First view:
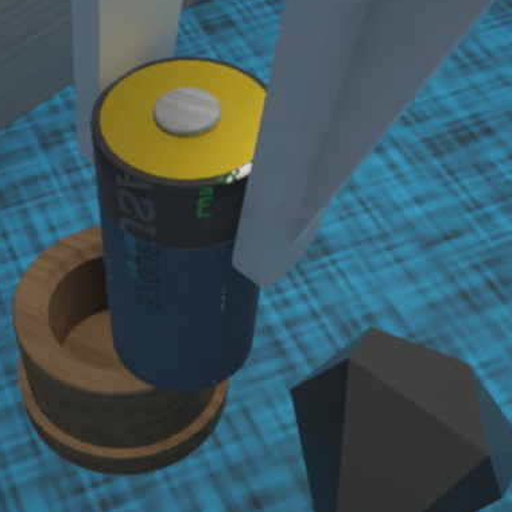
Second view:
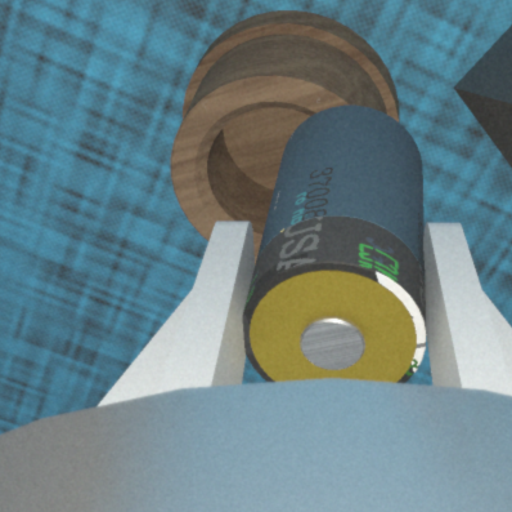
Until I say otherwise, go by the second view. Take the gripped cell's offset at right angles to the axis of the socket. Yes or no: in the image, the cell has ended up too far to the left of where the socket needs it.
No
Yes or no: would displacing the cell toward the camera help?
No
